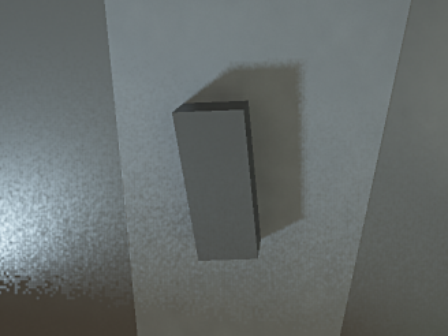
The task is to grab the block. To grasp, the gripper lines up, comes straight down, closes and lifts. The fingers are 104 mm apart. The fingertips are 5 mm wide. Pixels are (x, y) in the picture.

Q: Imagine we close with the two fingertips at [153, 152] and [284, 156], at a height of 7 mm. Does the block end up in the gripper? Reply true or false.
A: true
